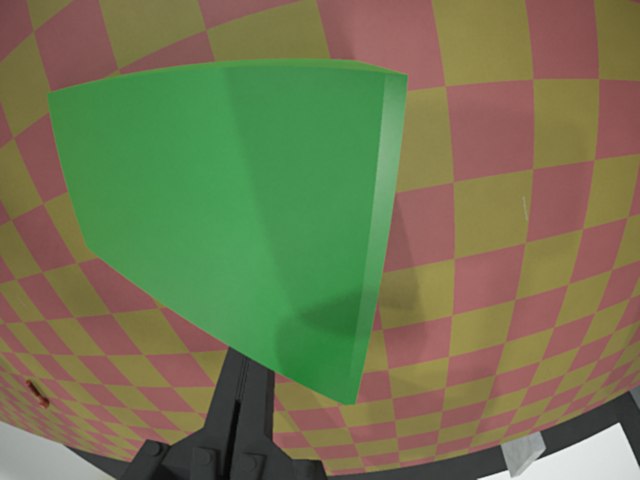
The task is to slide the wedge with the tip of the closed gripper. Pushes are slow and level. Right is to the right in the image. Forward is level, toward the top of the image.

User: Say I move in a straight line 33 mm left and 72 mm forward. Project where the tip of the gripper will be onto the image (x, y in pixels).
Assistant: (107, 177)

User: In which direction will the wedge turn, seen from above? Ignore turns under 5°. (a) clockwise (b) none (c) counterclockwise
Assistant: a
